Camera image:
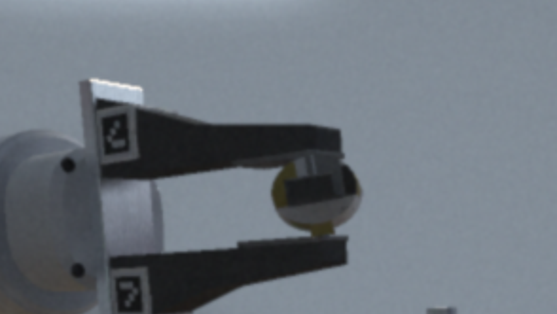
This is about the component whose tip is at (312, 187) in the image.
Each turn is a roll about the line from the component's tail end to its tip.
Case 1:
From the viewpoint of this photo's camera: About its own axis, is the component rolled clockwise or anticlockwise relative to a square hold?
anticlockwise
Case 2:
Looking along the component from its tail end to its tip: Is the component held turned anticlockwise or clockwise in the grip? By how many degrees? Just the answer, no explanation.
7° clockwise
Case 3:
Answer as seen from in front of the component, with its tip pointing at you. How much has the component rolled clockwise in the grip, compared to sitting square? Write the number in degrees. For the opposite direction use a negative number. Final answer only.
-7
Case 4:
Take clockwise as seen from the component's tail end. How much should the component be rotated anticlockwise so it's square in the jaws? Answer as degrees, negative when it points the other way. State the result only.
7
